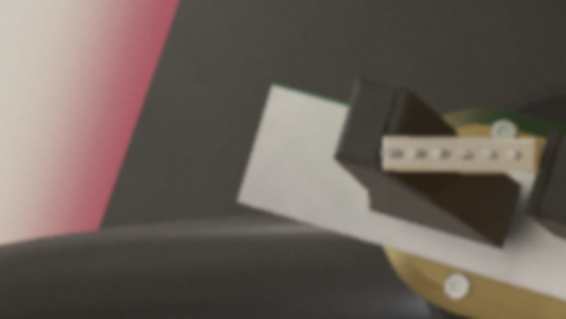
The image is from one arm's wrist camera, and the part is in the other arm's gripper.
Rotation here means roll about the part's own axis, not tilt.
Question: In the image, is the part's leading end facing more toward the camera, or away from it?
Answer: toward
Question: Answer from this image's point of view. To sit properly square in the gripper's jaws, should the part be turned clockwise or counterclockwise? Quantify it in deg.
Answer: clockwise, 15°
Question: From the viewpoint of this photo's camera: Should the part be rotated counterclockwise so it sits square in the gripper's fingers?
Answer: no
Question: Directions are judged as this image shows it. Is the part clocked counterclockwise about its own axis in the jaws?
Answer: yes
